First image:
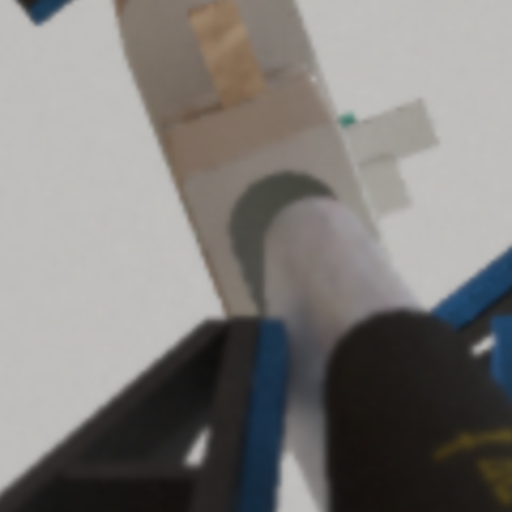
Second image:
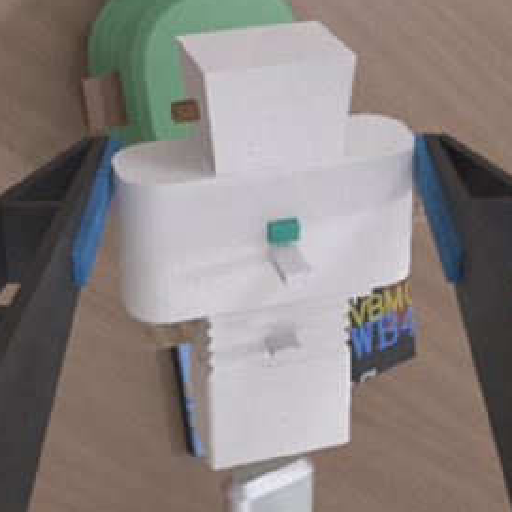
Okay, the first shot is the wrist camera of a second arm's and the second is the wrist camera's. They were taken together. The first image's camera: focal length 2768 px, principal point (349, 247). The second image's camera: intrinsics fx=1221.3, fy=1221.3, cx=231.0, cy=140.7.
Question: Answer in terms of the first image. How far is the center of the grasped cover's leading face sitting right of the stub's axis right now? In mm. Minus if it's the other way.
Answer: 0
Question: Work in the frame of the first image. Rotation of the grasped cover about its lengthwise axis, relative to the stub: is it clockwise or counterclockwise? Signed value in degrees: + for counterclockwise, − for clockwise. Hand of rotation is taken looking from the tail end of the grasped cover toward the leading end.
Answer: -18
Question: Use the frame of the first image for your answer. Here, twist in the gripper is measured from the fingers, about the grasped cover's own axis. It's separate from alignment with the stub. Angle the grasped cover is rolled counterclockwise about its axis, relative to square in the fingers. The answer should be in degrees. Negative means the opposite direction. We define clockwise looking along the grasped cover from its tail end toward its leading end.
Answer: +17
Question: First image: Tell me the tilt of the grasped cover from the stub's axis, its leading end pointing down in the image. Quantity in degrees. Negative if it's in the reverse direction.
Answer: +2
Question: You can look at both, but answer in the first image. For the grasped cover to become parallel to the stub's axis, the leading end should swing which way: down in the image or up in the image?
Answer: up
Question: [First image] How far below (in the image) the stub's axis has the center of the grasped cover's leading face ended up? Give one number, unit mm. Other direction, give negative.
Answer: 0
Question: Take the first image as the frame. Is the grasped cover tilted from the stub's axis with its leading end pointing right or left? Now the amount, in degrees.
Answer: left, 1 deg
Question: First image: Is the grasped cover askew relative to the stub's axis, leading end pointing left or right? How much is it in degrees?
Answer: left, 1 deg
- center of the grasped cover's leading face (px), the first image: (310, 291)
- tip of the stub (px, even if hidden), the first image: (314, 311)
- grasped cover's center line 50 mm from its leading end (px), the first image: (250, 138)
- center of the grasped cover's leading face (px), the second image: (269, 433)
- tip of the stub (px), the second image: (267, 465)
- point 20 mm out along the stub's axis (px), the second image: (268, 345)
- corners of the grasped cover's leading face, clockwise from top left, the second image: (191, 423), (323, 397), (350, 443), (211, 472)
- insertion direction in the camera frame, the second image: [0.01, 0.93, 0.36]
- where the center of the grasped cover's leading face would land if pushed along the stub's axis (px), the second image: (269, 467)
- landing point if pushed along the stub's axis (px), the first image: (322, 310)
